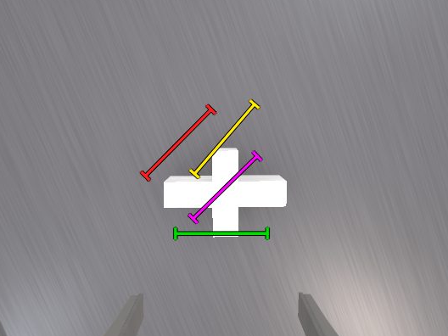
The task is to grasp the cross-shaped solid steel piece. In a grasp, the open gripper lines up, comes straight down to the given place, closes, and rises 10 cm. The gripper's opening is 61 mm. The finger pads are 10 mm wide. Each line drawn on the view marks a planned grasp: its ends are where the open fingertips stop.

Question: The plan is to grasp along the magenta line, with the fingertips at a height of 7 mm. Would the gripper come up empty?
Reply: No
